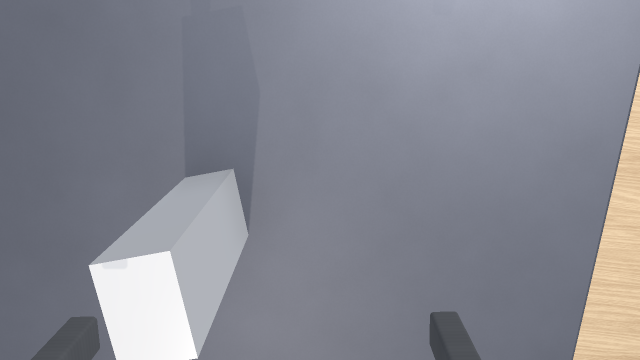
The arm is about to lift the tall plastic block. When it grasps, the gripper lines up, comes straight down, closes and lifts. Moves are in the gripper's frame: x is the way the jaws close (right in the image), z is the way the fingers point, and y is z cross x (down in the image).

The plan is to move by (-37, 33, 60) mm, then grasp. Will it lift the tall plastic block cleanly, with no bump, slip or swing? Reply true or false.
false
